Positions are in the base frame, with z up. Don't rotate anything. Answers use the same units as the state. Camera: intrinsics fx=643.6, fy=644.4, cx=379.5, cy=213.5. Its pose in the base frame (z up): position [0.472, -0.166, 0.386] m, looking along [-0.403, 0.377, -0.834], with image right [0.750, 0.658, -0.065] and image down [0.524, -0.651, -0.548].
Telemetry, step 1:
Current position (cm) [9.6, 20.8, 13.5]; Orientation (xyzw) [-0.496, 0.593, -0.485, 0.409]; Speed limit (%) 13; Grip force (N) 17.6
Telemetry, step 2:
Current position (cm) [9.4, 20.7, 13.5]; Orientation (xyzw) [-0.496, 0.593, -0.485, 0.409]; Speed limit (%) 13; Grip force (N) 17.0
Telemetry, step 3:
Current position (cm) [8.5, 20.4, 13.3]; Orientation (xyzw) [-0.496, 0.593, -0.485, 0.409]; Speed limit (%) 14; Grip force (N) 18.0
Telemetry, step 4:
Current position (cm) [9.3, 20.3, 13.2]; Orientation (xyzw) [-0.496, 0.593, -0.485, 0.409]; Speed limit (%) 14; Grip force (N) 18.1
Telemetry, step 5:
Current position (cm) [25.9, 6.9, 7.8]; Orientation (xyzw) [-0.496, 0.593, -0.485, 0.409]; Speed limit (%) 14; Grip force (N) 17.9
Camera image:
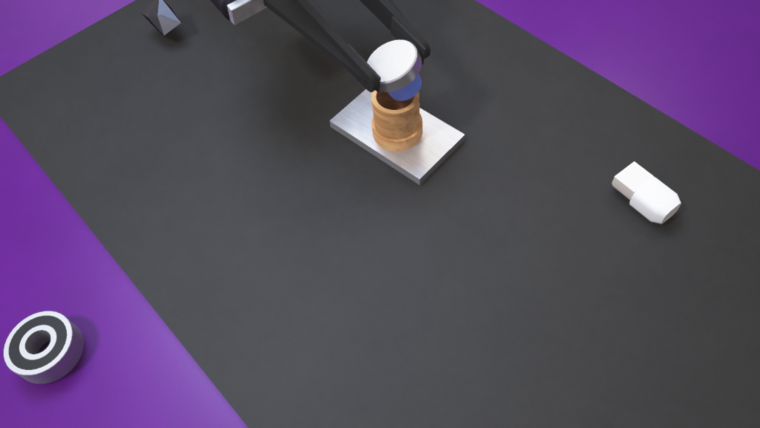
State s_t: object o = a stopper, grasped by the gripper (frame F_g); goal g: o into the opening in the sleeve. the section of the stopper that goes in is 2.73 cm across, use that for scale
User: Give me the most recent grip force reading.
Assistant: 17.9 N

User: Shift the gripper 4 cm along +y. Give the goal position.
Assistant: [25.9, 10.9, 7.8]
